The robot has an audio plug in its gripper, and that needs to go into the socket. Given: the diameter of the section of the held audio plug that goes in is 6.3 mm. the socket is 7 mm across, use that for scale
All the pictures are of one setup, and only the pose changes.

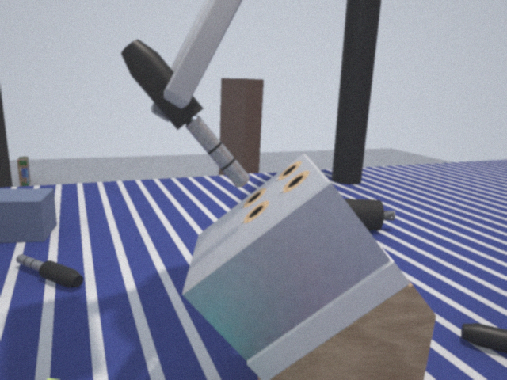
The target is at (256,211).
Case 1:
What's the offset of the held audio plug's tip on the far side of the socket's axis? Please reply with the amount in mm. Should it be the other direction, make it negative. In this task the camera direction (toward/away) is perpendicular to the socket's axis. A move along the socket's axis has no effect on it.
-1
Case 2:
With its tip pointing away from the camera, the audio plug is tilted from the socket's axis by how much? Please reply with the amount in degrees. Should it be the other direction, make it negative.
0

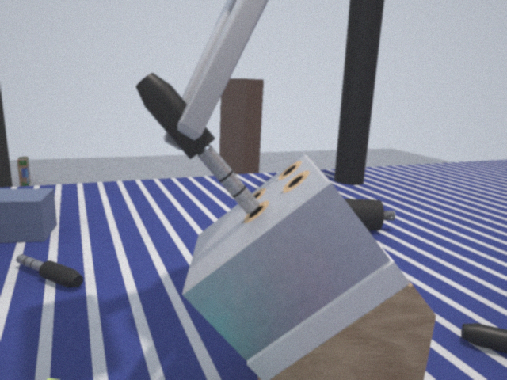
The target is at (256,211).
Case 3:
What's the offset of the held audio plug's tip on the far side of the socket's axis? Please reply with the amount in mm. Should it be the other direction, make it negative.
0
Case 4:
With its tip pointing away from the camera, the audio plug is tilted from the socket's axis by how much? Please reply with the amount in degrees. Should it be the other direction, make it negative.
0

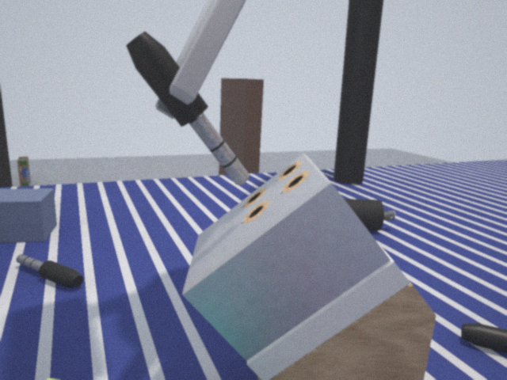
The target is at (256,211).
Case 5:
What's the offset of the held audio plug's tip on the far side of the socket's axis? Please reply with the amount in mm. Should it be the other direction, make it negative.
2
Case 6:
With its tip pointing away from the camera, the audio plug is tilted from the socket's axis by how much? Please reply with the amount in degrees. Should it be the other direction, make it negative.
9

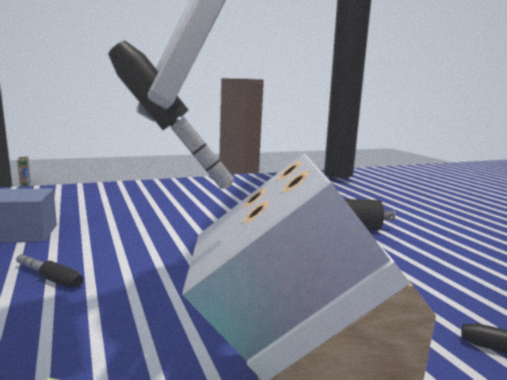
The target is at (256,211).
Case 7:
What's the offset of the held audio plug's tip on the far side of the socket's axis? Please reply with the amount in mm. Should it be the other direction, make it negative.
-1
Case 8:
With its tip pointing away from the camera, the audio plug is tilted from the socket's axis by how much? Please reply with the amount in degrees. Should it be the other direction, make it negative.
-3

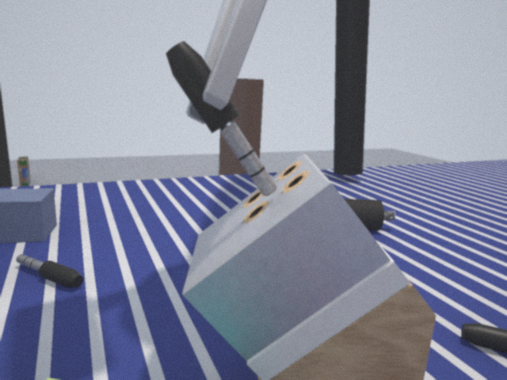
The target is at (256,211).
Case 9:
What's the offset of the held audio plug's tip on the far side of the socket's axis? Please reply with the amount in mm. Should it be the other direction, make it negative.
-2
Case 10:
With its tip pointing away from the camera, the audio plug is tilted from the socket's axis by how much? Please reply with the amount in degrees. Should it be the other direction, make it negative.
-1
